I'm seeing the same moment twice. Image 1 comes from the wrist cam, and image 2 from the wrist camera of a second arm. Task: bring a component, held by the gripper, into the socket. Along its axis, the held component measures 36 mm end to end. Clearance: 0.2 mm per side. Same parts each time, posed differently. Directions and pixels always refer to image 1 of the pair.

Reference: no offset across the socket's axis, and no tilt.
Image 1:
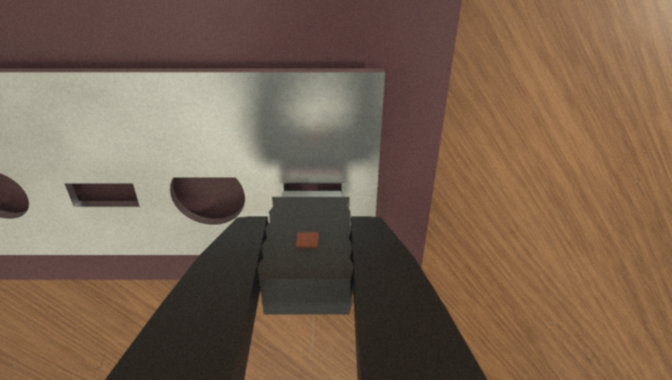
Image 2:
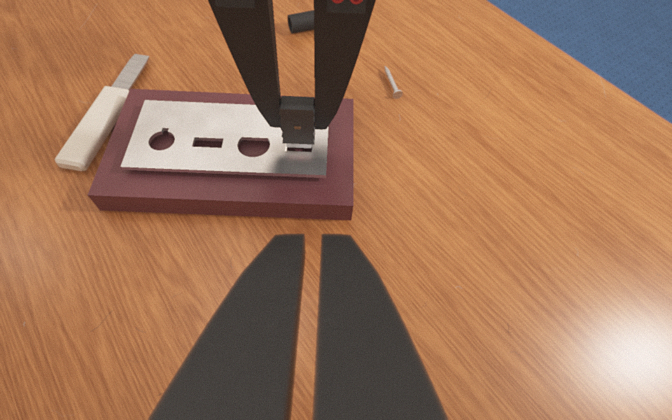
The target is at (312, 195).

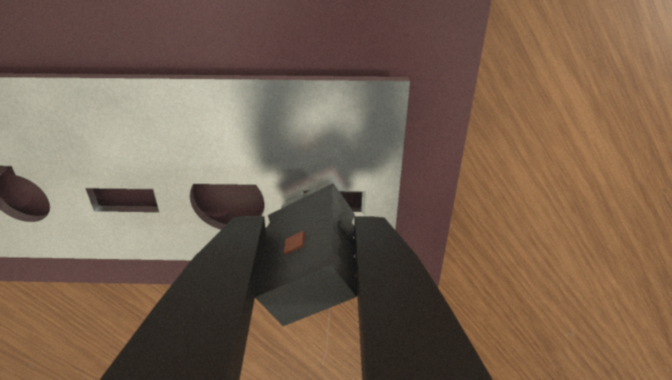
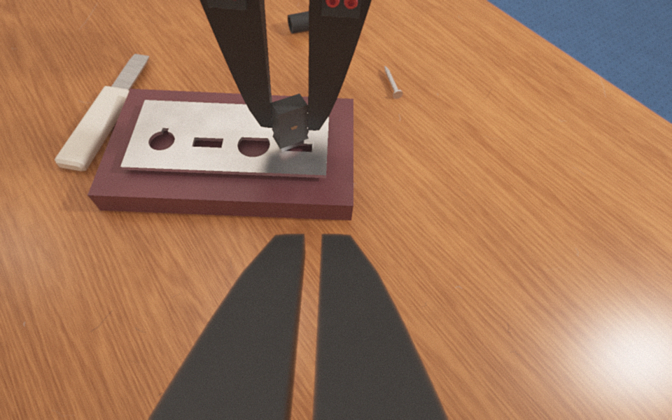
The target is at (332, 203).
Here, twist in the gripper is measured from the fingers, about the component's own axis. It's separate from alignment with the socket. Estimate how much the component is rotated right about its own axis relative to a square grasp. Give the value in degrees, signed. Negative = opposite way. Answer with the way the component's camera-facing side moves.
-30
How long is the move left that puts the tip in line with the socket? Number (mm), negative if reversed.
-6
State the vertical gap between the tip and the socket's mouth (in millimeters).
0

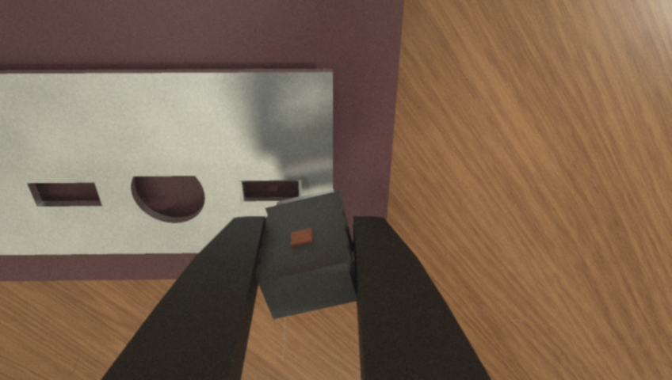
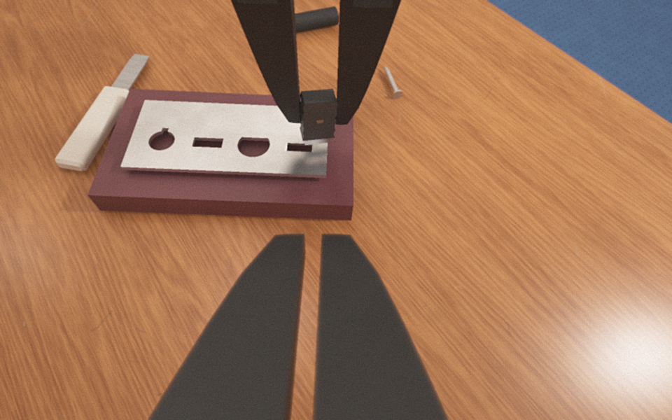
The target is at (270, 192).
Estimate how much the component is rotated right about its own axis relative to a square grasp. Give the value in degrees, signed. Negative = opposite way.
-13
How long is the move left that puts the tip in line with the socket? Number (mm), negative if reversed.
11
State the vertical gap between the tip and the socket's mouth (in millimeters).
7

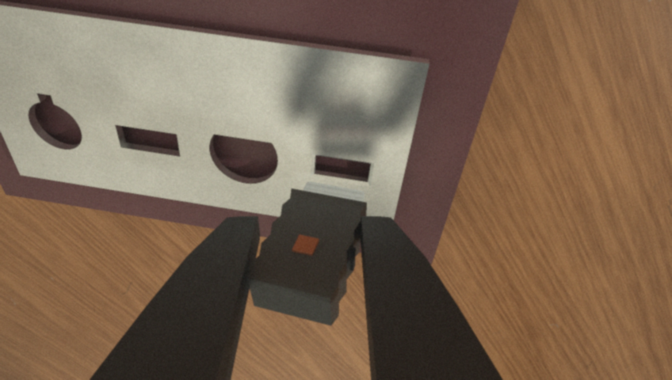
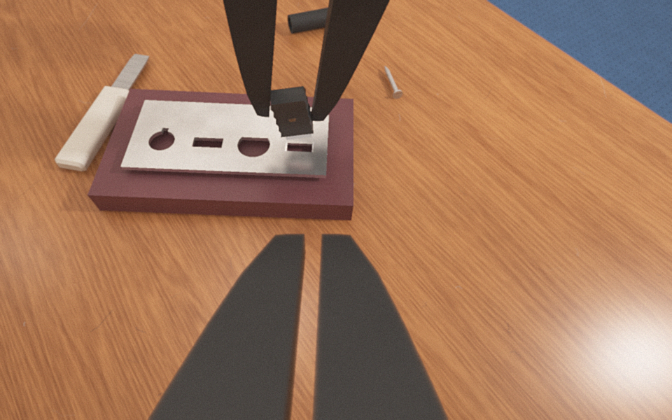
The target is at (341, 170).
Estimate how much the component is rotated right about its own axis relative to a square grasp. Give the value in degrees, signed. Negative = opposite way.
-1
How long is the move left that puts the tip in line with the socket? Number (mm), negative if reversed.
0
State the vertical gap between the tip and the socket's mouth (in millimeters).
12

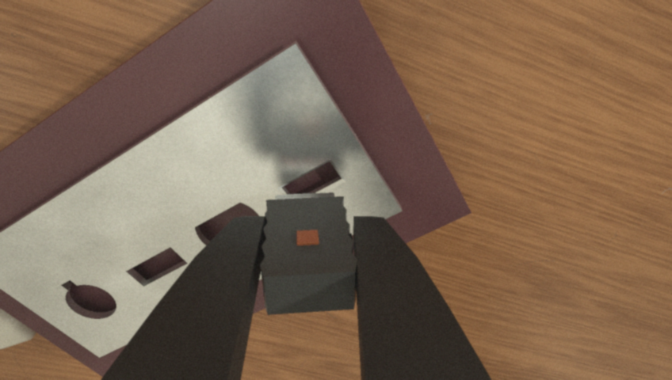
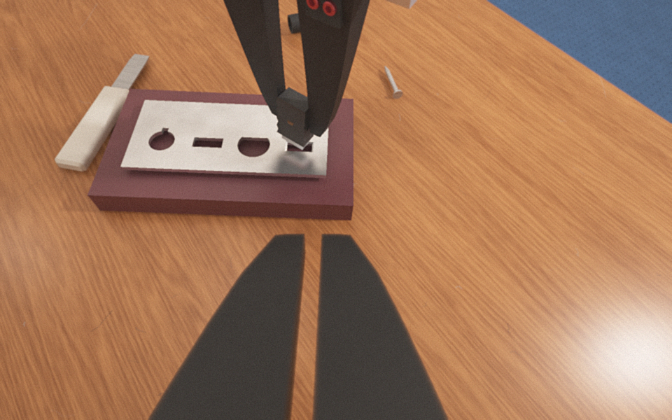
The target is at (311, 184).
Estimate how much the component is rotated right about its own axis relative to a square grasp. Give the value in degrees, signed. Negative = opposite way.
0
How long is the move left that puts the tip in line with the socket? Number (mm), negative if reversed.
-2
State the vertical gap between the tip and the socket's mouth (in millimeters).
6
